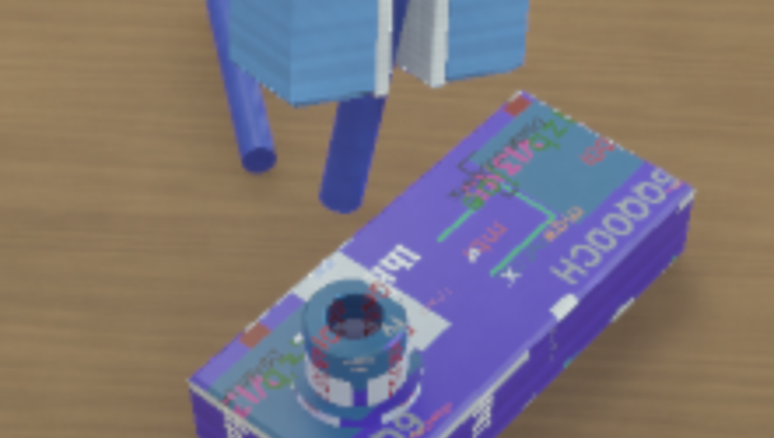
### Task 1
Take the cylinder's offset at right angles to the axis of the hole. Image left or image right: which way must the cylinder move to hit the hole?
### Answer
Image right

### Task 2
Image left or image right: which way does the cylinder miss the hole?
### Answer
Image left

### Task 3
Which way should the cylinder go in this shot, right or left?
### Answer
It should go right.

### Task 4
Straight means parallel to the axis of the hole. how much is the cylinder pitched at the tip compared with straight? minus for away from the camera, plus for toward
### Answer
+7°

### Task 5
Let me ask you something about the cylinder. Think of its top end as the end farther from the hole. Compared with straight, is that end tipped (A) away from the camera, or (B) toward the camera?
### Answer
A

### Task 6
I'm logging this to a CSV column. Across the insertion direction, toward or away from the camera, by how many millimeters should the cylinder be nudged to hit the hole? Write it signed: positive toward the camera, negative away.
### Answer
9

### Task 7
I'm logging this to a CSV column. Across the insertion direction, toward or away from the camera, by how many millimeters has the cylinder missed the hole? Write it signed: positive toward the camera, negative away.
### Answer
-9

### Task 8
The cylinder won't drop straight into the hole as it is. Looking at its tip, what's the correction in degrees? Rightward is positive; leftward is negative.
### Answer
+12°

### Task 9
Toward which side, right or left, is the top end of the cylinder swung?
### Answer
right
